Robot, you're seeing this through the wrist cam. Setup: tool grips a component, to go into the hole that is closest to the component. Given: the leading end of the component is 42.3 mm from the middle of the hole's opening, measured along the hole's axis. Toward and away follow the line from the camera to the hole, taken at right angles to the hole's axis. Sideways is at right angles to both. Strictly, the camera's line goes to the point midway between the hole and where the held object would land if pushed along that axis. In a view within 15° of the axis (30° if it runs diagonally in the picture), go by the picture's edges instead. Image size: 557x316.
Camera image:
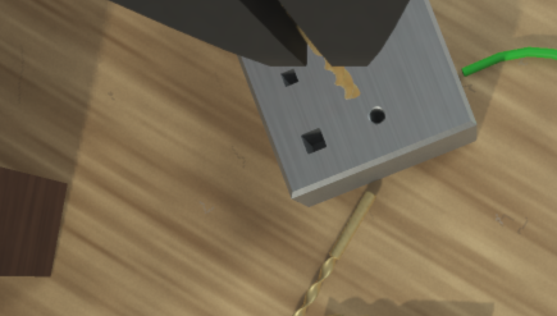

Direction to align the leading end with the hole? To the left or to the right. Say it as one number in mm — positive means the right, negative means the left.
+3.1
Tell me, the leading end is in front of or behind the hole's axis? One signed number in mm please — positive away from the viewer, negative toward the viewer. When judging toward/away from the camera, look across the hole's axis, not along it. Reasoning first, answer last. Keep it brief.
Leading end at (352, 94), hole at (376, 115)
Gap along the axis ≈ 42.3 mm
Pushed straight in, it lands at (376, 133)
Its miss has a component of 15.6 px toward the viewer
Scale that way ≈ 3.03 px/mm
Offset = 15.6 / 3.03 = 5.1 mm
=> -5.1
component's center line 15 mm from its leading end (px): (340, 75)
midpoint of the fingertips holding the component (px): (320, 47)
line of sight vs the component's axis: 20°
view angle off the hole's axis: 17°
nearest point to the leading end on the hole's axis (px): (352, 71)
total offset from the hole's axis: 6.0 mm
